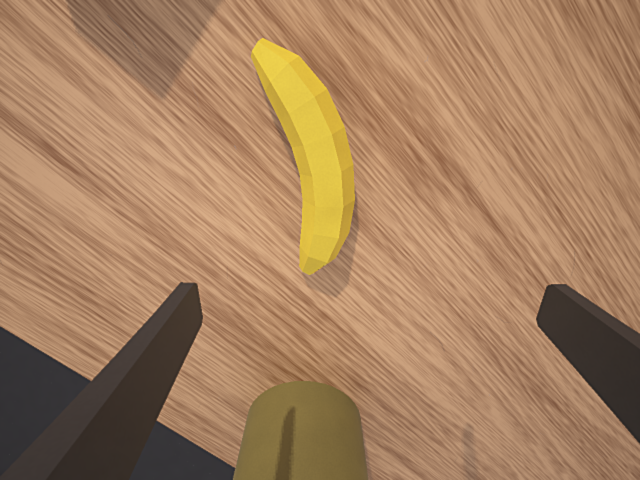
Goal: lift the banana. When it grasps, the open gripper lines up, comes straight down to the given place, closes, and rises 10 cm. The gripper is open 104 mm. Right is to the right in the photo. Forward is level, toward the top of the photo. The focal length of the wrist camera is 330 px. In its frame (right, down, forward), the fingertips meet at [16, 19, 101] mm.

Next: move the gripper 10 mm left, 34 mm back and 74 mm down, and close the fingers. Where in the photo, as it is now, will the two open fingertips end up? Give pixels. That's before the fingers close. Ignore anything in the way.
[235, 276] and [423, 277]

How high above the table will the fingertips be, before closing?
13 mm

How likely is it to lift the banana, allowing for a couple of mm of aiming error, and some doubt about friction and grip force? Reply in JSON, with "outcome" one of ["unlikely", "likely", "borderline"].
{"outcome": "unlikely"}
